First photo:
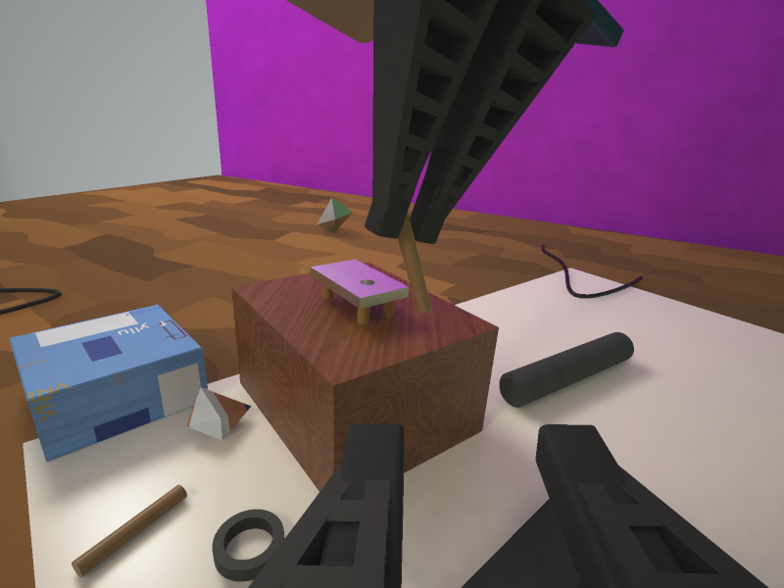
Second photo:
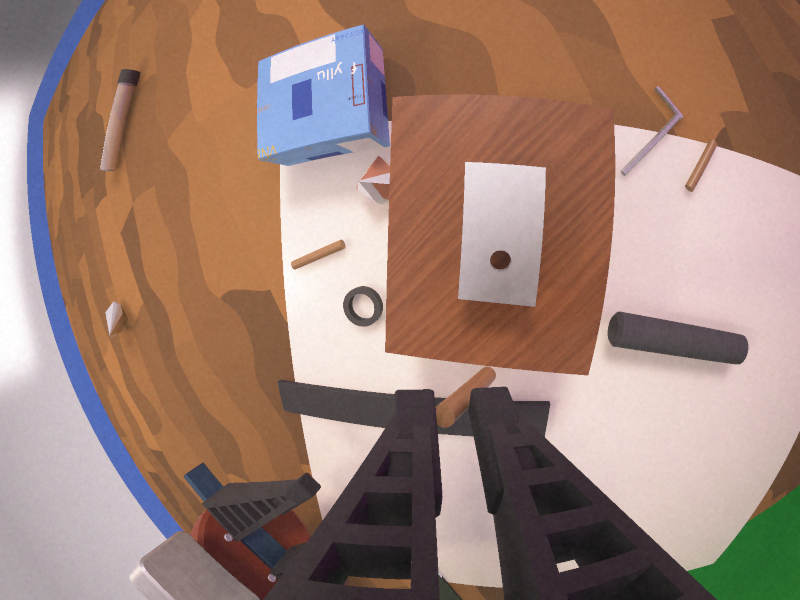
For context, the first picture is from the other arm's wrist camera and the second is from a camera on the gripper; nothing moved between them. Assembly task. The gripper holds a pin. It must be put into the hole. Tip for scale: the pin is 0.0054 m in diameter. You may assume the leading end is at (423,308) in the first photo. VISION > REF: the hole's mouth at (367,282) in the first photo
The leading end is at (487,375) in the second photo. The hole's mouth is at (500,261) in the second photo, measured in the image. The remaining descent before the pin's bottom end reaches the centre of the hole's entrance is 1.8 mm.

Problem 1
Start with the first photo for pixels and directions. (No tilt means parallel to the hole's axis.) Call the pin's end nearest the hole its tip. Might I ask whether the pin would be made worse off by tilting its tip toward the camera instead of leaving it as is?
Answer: No
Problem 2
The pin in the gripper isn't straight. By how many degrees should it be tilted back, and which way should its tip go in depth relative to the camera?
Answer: 3°, tip toward the camera
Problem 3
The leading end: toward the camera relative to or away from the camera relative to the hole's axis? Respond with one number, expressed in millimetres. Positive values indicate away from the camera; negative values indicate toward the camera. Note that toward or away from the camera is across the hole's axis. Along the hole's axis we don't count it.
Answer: -27.1
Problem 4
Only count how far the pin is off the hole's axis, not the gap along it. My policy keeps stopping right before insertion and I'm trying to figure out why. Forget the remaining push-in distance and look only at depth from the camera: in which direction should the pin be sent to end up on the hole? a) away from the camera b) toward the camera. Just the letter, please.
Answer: a
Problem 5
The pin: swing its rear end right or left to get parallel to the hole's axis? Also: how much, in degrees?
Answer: Right, 17 degrees
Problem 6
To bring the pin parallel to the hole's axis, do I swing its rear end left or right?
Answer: Right
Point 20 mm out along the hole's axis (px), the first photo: (369,234)
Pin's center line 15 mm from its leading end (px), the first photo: (414,269)
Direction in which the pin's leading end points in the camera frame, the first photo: [0.25, 0.88, 0.41]
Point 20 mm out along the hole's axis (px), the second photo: (503,271)
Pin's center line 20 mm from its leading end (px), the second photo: (465,395)
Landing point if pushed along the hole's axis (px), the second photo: (487,372)
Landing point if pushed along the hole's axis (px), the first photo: (423,313)
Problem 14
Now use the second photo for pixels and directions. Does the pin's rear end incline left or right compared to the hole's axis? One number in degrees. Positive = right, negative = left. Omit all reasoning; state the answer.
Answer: -14
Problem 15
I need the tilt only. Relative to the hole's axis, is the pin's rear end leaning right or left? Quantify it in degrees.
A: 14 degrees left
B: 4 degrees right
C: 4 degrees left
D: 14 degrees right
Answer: A
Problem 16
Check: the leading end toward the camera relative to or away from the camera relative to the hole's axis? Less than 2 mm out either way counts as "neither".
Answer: Away
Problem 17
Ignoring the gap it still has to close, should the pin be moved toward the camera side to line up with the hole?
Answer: Yes
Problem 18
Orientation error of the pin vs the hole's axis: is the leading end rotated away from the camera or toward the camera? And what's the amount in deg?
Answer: Away, 10 degrees
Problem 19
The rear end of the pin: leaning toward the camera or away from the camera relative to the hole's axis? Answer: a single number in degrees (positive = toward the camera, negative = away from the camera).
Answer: 10
